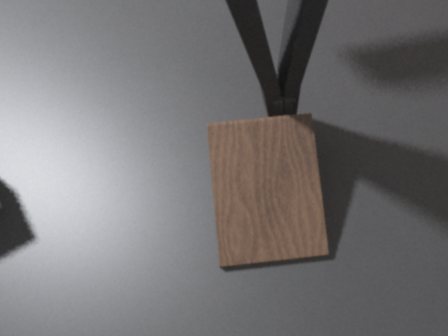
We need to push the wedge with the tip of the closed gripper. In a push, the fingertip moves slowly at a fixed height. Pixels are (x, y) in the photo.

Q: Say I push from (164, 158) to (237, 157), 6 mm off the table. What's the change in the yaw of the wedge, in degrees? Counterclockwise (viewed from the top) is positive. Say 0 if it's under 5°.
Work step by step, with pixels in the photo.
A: In the photo, it goes mostly right.
The center of mass is at (265, 177).
The push's line passes above the center of mass.
Pushing right, above the center of mass, turns it clockwise.
Answer: -14
